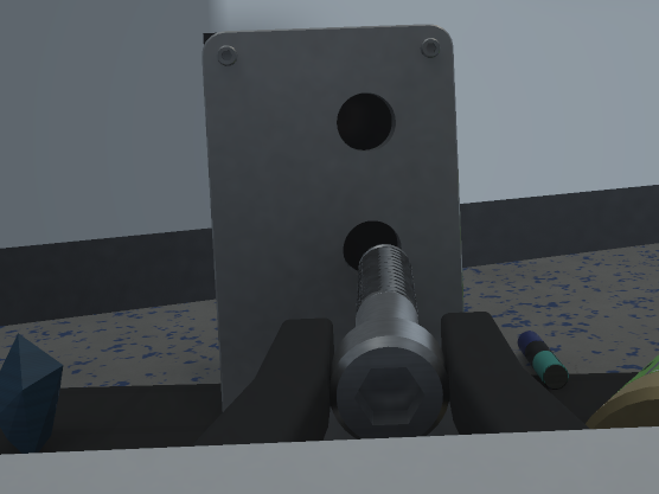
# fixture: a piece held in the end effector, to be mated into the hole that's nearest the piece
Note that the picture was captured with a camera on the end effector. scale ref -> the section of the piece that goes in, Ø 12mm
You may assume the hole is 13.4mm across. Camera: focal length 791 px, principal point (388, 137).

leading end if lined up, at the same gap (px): (375, 254)
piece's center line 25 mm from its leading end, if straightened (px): (401, 296)
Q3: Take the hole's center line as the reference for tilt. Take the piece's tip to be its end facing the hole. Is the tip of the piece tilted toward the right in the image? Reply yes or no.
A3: yes
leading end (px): (384, 268)
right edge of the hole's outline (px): (401, 249)
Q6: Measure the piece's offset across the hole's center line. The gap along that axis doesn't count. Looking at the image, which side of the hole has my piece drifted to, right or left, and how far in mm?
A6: Right, 2.1 mm
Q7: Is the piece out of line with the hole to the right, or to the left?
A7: right
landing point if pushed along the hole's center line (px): (381, 263)
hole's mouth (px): (372, 249)
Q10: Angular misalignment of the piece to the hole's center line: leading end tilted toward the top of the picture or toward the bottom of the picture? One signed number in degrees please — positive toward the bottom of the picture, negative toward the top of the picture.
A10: -7.9
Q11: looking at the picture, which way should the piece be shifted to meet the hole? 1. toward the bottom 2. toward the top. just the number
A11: 2
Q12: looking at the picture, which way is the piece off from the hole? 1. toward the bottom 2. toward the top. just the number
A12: 1
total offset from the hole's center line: 3.7 mm
